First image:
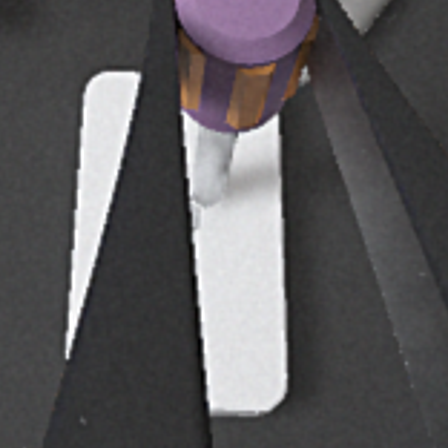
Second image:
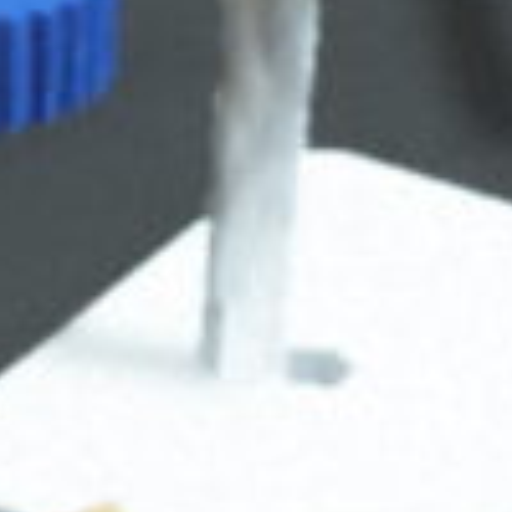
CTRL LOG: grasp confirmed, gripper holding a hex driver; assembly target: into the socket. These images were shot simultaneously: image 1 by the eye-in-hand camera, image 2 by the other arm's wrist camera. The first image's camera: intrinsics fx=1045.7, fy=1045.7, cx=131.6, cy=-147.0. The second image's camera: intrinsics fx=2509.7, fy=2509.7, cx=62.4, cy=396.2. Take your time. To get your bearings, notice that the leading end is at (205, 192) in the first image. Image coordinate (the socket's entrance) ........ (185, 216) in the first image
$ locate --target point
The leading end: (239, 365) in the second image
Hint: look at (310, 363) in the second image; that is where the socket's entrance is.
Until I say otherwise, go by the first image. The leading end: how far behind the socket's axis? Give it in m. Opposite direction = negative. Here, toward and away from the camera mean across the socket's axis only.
0.0071
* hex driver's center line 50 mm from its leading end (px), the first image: (218, 131)
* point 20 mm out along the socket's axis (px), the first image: (189, 196)
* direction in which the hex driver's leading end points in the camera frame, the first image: [0.00, 0.55, 0.84]
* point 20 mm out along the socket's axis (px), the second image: (327, 198)
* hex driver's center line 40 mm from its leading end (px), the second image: (268, 16)
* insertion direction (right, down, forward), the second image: [-0.03, 0.83, 0.55]
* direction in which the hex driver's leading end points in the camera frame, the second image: [-0.03, 0.83, 0.55]
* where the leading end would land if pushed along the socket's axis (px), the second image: (238, 373)
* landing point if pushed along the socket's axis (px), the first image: (205, 193)

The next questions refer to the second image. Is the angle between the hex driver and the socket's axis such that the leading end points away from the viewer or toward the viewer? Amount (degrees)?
0°
